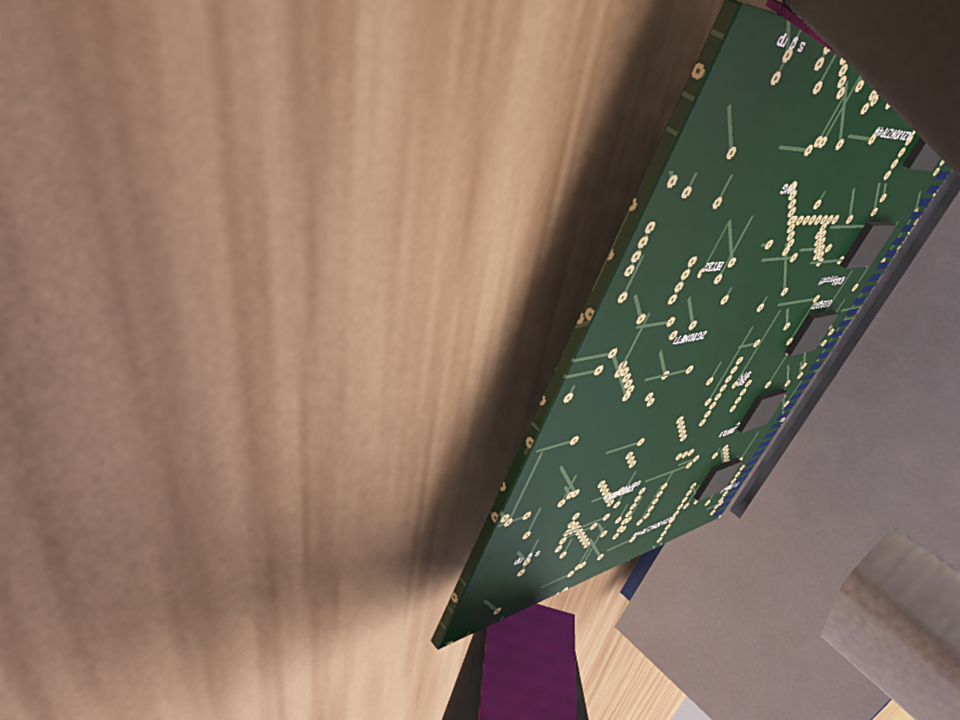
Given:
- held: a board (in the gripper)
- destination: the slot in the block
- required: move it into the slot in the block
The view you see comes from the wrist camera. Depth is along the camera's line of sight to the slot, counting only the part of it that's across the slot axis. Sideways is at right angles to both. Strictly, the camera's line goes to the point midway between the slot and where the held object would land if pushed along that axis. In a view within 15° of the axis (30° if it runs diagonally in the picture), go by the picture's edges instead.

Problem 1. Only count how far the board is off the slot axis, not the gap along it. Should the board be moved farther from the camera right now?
Yes
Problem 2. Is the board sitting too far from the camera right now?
No
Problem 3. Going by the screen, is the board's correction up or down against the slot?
The correction is down on the screen.
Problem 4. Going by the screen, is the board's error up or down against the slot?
The error is up on the screen.
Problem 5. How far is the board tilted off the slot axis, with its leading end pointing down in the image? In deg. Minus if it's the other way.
+6
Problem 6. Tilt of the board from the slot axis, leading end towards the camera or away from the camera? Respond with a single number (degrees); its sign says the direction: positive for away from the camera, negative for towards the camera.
-1
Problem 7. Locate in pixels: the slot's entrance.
(842, 350)
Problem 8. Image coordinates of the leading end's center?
(835, 334)
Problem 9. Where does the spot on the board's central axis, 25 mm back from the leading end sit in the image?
(753, 353)
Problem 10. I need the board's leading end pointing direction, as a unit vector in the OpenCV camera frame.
[0.74, -0.12, 0.66]
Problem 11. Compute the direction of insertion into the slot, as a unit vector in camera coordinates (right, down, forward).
[0.68, -0.21, 0.70]
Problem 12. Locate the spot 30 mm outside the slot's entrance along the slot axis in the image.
(767, 393)
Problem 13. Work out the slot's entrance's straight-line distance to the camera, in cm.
14.9 cm
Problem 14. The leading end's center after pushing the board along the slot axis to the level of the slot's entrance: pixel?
(861, 321)
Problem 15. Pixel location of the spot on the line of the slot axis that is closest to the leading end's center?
(816, 365)
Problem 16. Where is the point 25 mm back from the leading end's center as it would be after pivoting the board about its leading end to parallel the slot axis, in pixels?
(766, 370)
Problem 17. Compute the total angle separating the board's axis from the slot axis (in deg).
6
